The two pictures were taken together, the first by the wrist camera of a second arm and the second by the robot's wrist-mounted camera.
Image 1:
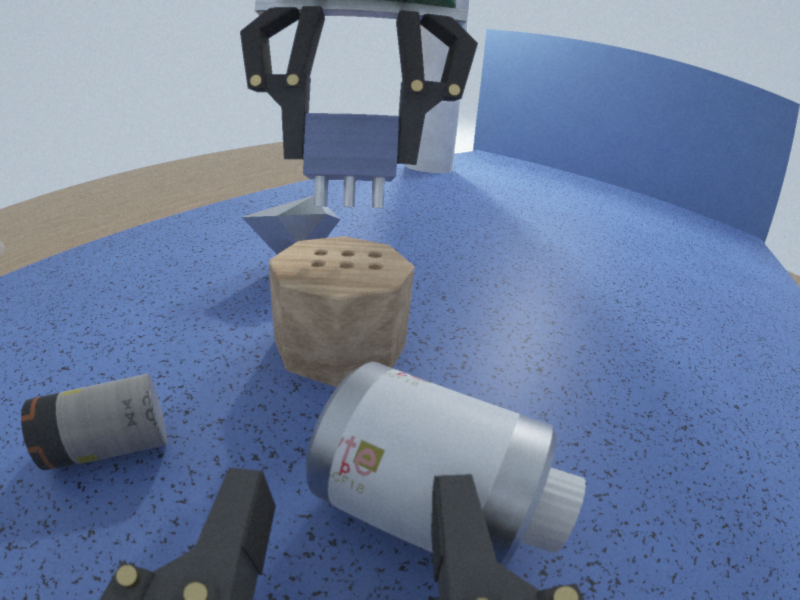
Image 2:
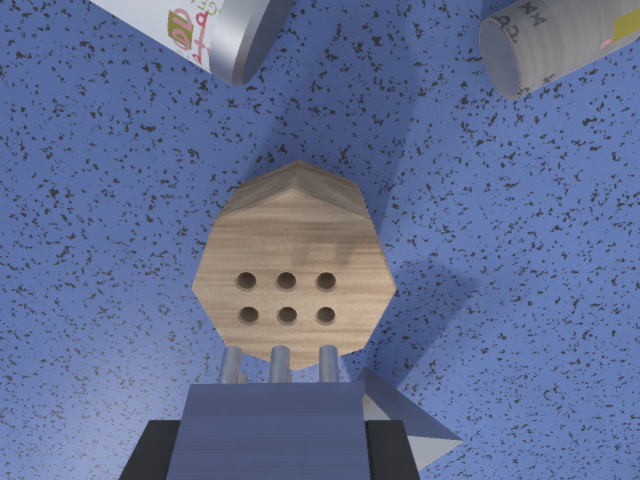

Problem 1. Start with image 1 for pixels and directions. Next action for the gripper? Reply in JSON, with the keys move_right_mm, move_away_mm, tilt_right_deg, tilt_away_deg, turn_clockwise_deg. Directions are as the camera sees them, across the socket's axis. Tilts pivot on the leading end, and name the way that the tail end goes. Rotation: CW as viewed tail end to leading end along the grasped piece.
{"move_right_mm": 0.0, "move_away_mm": -7.0, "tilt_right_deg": 1, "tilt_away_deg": -18, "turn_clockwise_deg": 0}
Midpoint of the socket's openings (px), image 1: (347, 258)
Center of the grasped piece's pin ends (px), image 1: (349, 207)
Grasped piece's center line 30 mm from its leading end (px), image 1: (351, 137)
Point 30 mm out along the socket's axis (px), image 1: (349, 191)
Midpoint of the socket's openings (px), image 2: (286, 299)
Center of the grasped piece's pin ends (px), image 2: (282, 364)
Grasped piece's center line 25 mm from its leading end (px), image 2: (275, 467)
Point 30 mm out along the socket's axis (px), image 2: (277, 365)
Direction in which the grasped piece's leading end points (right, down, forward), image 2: [-0.02, -0.64, 0.76]
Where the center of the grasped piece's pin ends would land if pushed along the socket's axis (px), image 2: (288, 318)
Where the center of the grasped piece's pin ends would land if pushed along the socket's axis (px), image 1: (347, 252)
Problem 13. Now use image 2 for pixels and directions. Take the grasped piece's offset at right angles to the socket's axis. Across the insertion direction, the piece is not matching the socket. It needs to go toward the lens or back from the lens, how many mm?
Toward the lens, 7 mm.
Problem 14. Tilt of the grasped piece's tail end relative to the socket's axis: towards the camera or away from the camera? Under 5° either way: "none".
Away
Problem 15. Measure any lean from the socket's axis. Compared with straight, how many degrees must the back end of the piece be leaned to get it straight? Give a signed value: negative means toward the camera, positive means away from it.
-17°
